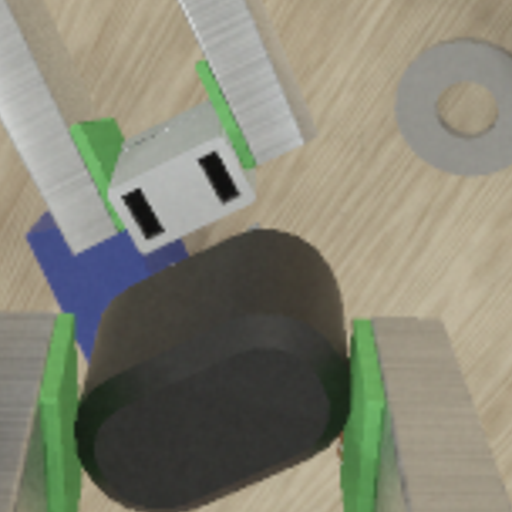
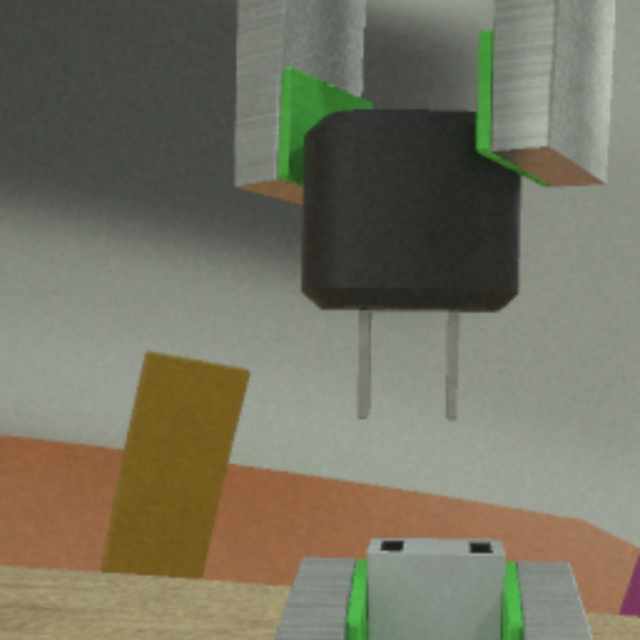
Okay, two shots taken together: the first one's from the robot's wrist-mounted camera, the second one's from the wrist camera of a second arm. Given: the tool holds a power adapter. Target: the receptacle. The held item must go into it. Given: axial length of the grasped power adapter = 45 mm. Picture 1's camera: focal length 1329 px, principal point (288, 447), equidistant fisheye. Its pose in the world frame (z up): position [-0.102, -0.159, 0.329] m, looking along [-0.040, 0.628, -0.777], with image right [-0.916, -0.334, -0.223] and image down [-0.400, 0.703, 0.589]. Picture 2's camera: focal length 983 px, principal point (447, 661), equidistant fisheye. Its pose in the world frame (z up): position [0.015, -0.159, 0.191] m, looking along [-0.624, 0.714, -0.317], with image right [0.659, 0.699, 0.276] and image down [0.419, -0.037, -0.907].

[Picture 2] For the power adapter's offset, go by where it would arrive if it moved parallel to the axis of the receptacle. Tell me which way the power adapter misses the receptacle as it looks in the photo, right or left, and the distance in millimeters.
Left, 5 millimeters
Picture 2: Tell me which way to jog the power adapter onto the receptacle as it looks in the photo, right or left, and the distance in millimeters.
Right, 5 millimeters
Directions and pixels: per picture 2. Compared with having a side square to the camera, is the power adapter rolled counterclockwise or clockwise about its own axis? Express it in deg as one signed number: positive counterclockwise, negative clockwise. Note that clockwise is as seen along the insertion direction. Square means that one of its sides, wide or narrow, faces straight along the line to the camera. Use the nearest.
-0.9
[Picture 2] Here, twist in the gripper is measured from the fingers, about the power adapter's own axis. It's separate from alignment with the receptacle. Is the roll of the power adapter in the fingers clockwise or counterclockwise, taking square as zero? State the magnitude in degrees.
Counterclockwise, 29.5°
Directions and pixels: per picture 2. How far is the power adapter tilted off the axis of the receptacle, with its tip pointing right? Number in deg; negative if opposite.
0.0
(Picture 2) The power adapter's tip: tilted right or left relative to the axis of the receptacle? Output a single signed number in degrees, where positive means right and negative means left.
0.0
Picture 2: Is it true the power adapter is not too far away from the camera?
No
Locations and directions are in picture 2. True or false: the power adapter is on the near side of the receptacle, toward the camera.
False
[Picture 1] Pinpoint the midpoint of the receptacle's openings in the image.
(180, 196)
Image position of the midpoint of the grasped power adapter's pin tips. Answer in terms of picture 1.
(222, 262)
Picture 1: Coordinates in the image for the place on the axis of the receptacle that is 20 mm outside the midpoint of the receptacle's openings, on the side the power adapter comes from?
(172, 249)
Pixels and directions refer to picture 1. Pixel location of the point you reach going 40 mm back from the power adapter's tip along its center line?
(211, 409)
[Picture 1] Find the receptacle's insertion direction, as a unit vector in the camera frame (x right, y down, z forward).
[-0.01, -0.52, 0.85]
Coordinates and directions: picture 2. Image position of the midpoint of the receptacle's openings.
(436, 546)
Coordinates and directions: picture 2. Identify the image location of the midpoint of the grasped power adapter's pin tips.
(407, 418)
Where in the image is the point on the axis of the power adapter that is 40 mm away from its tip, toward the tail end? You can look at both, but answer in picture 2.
(413, 150)
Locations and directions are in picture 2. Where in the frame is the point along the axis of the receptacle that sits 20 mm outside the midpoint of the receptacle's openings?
(439, 408)
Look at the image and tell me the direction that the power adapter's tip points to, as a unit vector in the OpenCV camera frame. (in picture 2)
[-0.02, 0.95, 0.31]
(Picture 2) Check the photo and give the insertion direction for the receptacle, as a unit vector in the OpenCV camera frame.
[-0.02, 0.95, 0.31]
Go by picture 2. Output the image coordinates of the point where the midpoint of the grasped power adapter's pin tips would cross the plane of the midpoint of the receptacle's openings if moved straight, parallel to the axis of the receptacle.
(405, 538)
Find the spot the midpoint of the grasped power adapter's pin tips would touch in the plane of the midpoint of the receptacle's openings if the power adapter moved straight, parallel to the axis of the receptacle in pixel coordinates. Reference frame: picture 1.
(226, 214)
